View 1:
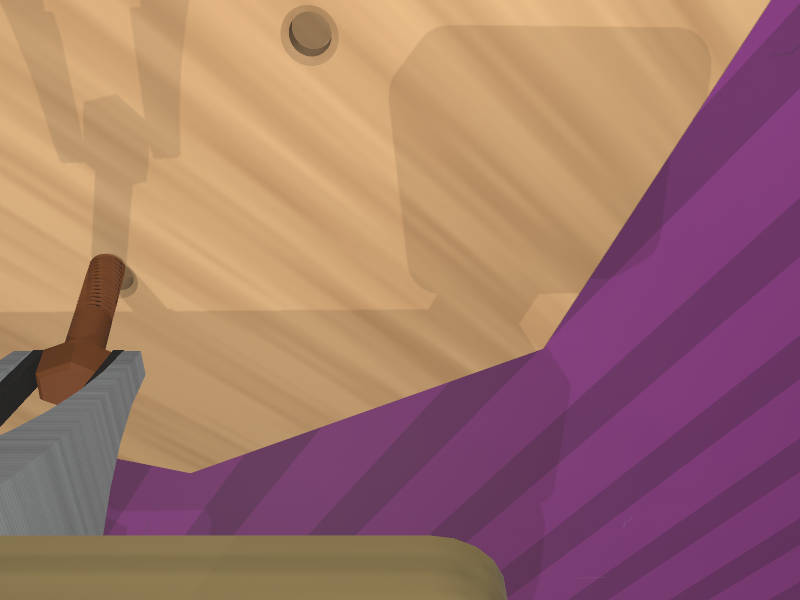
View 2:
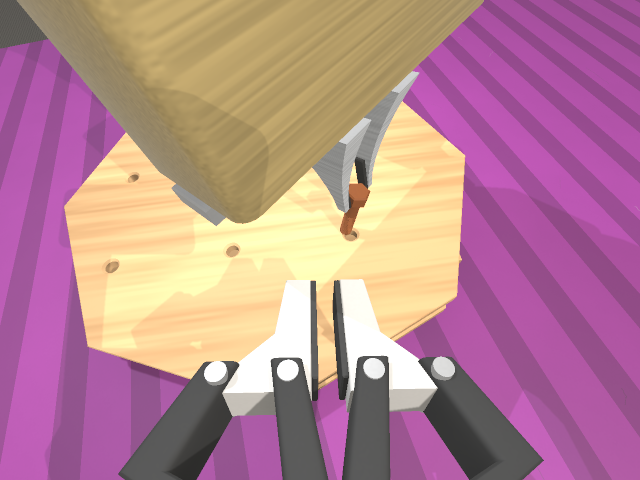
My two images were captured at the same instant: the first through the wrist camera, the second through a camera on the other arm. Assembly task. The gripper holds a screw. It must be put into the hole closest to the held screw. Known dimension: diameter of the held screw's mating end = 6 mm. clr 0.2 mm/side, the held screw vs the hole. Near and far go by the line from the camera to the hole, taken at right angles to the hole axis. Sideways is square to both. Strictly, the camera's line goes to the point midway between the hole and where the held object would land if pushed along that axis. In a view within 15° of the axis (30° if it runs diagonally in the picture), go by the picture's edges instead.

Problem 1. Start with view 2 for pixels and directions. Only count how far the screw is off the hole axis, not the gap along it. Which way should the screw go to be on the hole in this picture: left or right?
right
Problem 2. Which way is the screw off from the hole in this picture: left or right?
left
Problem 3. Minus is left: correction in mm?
2.7 mm
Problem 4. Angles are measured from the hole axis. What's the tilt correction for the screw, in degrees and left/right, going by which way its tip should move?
9° right
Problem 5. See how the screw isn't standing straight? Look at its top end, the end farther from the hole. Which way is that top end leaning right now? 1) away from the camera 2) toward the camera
1
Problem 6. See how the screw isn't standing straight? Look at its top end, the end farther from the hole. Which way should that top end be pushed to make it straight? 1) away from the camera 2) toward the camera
2
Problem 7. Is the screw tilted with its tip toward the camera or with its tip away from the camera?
It's tilted 3° with its tip toward the camera.
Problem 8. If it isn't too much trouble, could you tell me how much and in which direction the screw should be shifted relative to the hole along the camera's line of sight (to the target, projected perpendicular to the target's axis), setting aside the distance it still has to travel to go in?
1.9 mm toward the camera
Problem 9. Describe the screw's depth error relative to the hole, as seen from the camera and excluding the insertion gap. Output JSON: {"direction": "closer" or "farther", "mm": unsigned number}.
{"direction": "farther", "mm": 1.9}
